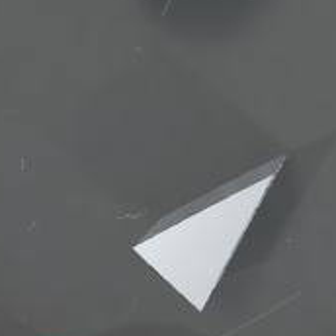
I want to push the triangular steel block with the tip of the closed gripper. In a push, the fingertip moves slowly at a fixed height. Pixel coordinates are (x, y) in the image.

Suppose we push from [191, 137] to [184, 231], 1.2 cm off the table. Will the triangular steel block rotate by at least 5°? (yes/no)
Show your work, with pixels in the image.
In the image, it goes mostly down.
The center of mass is at [210, 231].
The push's line passes left of the center of mass.
Pushing down, left of the center of mass, turns it counterclockwise.
Answer: yes
